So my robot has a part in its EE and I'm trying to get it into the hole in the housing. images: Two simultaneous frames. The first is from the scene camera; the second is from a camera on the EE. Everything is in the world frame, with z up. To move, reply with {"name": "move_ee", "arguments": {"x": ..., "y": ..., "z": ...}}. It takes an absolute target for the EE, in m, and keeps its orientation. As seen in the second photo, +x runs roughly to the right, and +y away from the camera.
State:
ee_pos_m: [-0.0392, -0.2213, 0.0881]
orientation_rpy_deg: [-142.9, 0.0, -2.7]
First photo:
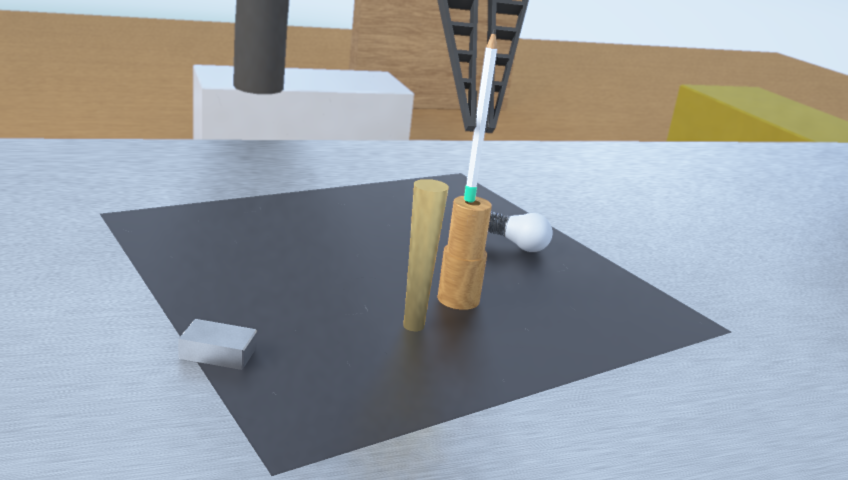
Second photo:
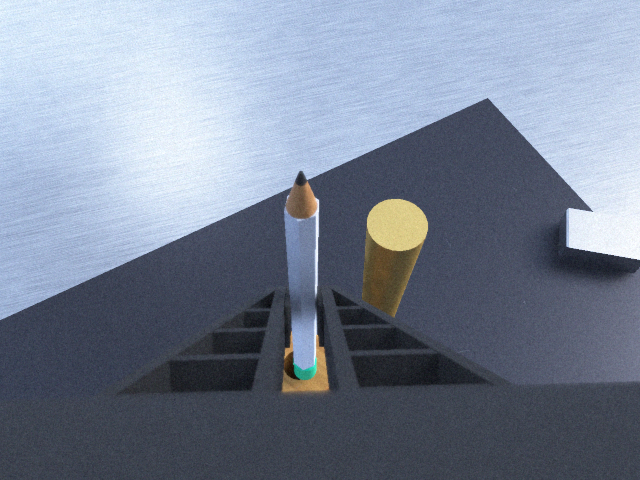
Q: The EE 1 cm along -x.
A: {"name": "move_ee", "arguments": {"x": -0.0492, "y": -0.2213, "z": 0.0881}}
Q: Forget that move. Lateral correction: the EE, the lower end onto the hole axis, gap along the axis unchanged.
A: {"name": "move_ee", "arguments": {"x": -0.0411, "y": -0.2192, "z": 0.0881}}
